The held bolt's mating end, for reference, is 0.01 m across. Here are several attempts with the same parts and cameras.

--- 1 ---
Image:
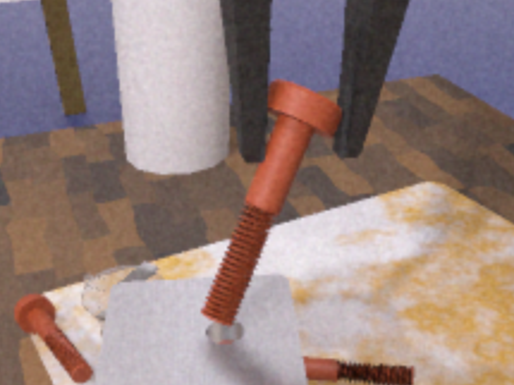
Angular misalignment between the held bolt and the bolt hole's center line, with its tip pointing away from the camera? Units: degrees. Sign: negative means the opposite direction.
-22.8

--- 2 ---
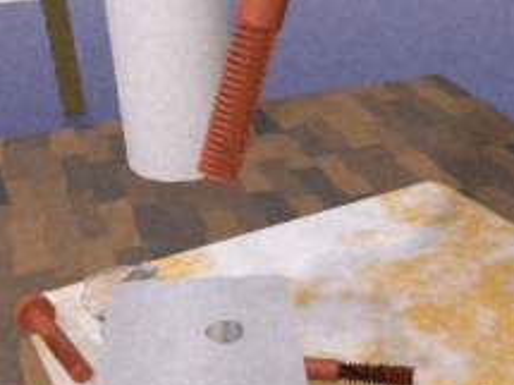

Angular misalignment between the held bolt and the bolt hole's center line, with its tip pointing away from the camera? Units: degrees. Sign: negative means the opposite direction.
-7.2
